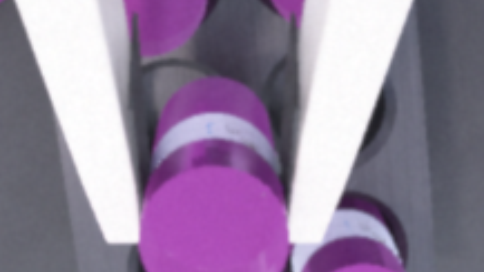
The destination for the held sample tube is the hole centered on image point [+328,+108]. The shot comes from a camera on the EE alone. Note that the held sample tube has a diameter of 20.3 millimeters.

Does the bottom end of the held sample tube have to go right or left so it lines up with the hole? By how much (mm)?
22 mm right
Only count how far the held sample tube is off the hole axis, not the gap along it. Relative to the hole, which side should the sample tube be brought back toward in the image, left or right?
Right
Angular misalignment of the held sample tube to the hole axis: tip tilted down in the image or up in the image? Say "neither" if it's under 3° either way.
neither
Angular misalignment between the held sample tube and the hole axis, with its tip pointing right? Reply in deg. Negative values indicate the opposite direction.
0
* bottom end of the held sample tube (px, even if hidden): [214, 130]
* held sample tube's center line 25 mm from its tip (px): [214, 167]
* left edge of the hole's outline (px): [269, 108]
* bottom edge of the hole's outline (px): [327, 165]
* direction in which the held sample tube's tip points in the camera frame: [0.00, -0.28, 0.96]
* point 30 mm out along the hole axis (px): [344, 147]
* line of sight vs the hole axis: 14°
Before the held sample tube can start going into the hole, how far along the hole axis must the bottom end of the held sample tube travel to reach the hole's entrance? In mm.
Unclear when looking along the axis: about 6 to 30 mm. A side view would help.
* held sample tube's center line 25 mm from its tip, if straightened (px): [214, 167]
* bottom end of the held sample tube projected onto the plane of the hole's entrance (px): [214, 114]
